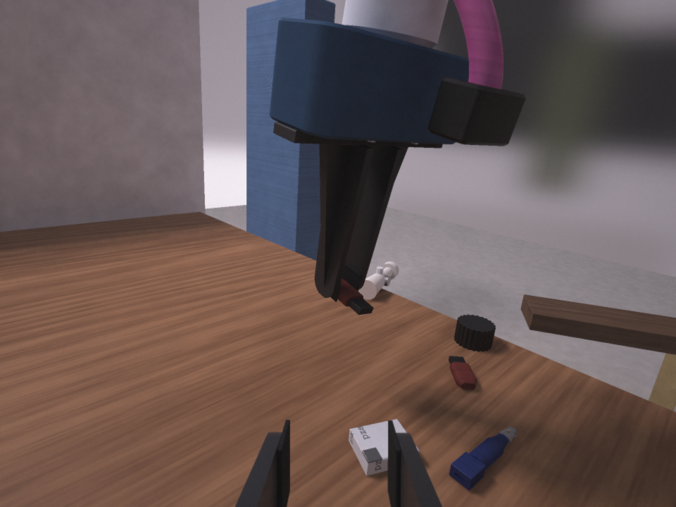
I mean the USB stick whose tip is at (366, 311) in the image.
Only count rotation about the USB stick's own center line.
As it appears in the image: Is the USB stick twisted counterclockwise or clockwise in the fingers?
clockwise

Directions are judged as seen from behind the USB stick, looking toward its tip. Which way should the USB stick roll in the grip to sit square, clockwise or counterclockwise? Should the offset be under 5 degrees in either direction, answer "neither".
clockwise
